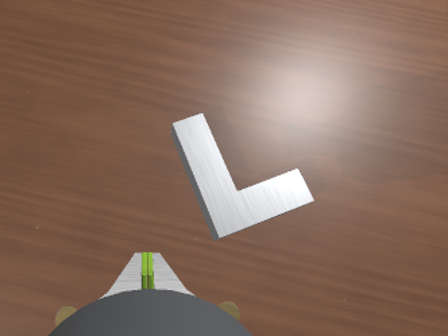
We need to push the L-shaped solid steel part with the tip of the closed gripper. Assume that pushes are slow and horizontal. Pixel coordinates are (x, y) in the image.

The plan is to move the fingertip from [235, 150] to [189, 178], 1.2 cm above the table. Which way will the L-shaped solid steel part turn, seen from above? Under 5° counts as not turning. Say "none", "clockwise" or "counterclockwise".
counterclockwise
